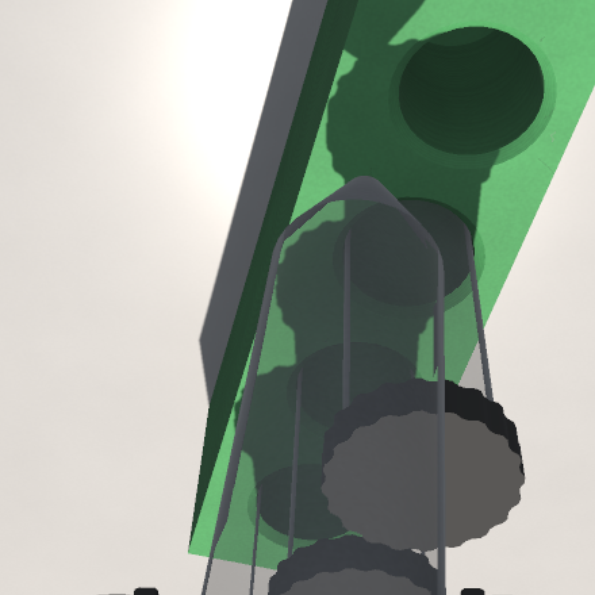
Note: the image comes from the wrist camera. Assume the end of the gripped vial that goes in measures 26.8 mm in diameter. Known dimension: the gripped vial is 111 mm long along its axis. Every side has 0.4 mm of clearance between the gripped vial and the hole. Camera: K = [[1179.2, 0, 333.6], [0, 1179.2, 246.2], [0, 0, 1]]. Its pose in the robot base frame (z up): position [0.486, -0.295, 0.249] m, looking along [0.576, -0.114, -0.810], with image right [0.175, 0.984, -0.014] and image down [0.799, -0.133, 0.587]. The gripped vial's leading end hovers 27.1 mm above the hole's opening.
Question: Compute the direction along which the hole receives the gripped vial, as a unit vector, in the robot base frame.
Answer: [0.00, 0.00, -1.00]
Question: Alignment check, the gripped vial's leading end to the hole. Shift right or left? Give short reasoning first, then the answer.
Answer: Leading end at [365, 192], hole at [472, 98]
Gap along the axis ≈ 27.1 mm
Pushed straight in, it lands at [364, 114]
Its miss has a component of 109.0 px left
Scale that way ≈ 5.32 px/mm
Offset = 109.0 / 5.32 = 20.5 mm
=> right
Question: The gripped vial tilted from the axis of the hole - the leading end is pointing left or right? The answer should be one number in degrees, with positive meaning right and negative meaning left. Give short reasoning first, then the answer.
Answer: Leading end at [365, 192]
50 mm back along its center line: [345, 382]
If it were straight, that would be at [367, 393]
The difference has a component of 20.1 px left
At about 7.31 px/mm, that's 20.1 / 7.31 = 2.7 mm
Its rear end leans asin(2.7 / 50) = 3° that way, so its leading end points right
=> 3
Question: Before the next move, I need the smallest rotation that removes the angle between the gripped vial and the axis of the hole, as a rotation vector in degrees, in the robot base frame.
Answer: [-3, 3, 0]
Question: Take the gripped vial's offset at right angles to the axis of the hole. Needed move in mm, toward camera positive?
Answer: 1.1 mm
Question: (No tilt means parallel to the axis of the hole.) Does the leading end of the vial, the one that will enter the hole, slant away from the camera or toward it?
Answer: away
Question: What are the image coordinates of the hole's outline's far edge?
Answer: [475, 160]
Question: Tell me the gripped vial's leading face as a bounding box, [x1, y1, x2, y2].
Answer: [345, 175, 384, 209]
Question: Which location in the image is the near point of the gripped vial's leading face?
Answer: [363, 175]
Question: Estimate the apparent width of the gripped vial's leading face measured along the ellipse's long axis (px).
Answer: 39 px
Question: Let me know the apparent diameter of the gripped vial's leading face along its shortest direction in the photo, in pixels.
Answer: 33 px
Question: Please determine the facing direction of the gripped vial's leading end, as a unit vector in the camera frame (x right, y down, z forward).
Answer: [0.07, -0.55, 0.83]
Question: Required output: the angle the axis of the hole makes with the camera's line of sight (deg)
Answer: 29 degrees
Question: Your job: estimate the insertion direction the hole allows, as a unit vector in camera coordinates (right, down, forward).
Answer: [0.01, -0.59, 0.81]
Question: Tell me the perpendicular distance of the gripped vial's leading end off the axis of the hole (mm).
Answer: 20.5 mm
